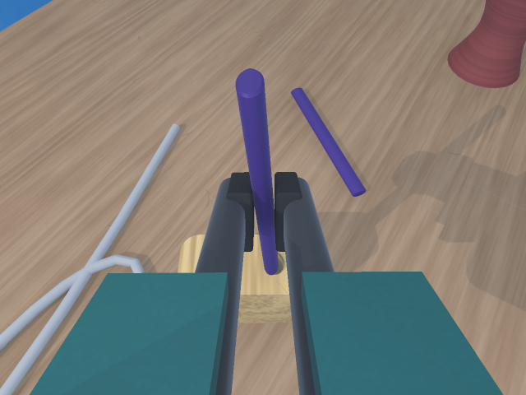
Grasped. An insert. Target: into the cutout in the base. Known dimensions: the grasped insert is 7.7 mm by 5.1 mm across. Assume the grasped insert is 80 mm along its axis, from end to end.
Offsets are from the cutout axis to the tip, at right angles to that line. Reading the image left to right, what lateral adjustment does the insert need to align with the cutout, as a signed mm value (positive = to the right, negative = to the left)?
+1.5 mm
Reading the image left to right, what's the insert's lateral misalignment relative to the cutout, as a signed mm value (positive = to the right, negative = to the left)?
-1.5 mm
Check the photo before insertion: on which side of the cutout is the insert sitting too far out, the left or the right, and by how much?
The left, 1.5 mm
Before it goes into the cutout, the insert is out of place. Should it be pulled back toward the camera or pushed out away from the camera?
Pushed out
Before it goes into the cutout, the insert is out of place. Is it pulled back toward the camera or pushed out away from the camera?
Pulled back
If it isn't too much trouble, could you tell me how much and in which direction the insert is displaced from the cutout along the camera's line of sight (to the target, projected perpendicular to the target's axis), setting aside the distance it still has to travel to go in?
2.0 mm toward the camera
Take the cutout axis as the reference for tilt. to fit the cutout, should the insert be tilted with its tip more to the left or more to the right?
left
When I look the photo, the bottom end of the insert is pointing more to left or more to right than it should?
right
